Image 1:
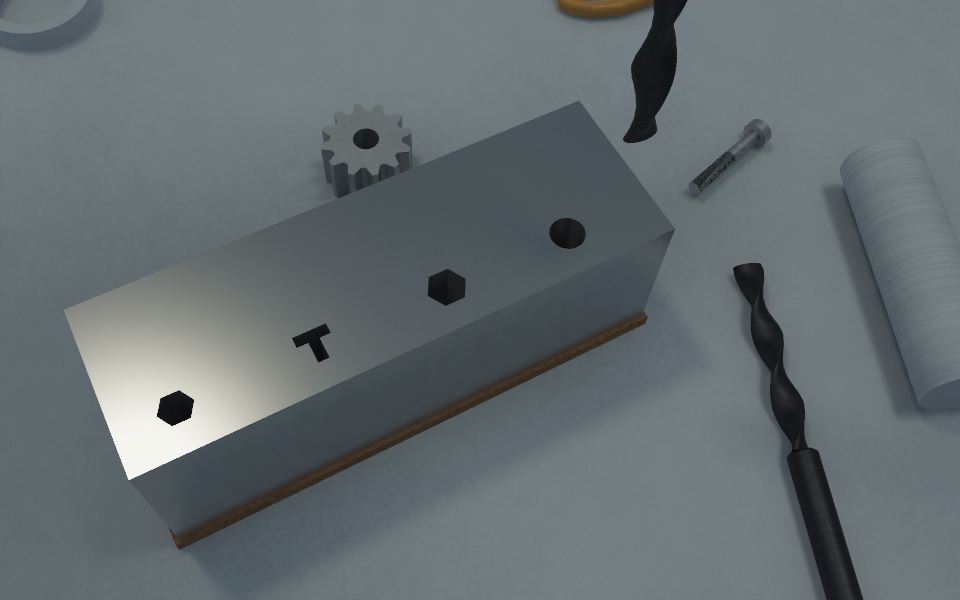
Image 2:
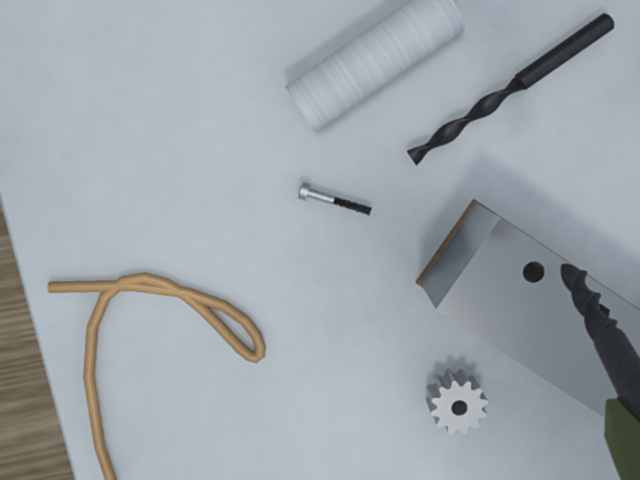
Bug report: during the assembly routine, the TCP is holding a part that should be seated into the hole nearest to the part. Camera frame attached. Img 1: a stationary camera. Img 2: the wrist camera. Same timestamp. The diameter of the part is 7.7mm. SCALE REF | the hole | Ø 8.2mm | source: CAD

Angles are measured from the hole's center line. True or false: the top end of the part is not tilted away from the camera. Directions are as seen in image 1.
False
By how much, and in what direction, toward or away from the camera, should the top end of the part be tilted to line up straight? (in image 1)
11° toward the camera
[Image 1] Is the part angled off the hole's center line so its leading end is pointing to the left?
No
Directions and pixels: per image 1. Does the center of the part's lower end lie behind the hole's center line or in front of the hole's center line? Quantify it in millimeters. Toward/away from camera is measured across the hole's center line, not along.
2 mm in front
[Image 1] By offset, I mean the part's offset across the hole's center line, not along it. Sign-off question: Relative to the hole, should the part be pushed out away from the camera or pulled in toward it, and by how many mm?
Out away from the camera, 2 mm
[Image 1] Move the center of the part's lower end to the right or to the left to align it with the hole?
Left
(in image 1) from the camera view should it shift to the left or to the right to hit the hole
to the left
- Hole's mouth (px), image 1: (567, 233)
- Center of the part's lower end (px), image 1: (640, 134)
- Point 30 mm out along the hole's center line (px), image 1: (585, 148)
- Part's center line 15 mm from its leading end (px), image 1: (653, 66)
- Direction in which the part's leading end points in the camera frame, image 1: [-0.03, 0.65, 0.76]
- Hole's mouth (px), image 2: (533, 272)
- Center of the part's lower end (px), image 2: (571, 270)
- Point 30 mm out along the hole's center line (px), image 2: (561, 292)
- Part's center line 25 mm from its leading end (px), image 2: (587, 299)
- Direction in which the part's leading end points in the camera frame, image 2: [0.17, -0.27, 0.95]
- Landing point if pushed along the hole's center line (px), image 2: (533, 246)
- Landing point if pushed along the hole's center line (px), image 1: (607, 249)
